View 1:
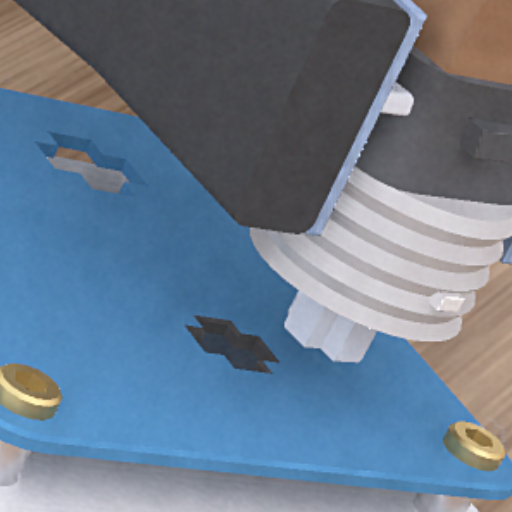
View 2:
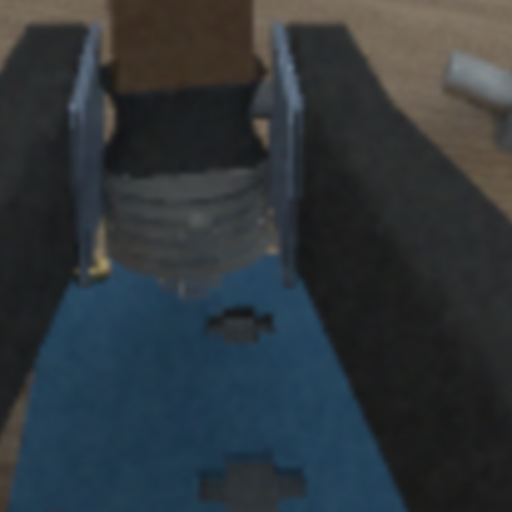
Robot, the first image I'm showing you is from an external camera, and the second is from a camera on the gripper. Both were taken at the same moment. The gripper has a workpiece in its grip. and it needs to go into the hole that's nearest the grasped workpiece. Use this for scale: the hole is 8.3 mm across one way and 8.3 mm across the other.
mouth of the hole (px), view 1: (232, 344)
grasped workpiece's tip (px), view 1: (322, 338)
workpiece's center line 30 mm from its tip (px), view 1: (470, 62)
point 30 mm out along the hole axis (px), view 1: (372, 68)
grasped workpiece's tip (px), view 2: (190, 284)
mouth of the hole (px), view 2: (239, 324)
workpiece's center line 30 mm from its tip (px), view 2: (181, 76)
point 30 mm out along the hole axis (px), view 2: (236, 117)
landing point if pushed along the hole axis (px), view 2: (191, 310)
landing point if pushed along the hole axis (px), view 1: (303, 374)
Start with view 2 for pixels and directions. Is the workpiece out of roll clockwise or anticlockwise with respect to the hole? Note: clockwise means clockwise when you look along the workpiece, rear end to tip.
anticlockwise
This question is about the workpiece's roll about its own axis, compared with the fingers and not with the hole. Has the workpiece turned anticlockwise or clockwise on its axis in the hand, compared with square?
anticlockwise
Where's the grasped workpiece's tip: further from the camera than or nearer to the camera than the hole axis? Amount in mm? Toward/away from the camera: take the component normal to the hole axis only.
further, 3.8 mm
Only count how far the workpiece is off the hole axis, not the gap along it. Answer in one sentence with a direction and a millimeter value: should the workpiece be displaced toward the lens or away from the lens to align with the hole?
It should be displaced 3.8 mm toward the lens.
